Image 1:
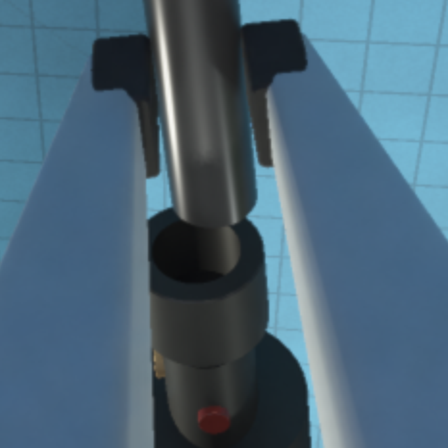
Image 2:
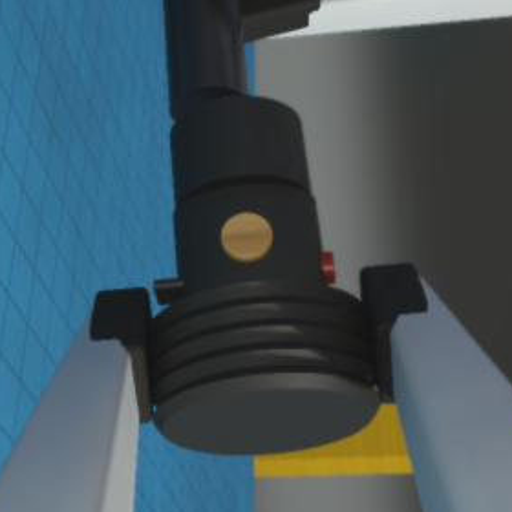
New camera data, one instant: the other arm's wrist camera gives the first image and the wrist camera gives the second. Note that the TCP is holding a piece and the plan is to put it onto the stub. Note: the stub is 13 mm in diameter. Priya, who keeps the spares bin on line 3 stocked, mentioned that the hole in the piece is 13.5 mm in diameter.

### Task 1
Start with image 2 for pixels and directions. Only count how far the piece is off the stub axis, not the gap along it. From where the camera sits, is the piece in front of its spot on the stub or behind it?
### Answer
in front
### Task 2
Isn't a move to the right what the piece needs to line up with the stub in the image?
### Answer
No
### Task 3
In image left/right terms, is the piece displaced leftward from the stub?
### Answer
No
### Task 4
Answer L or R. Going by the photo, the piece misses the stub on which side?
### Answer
R
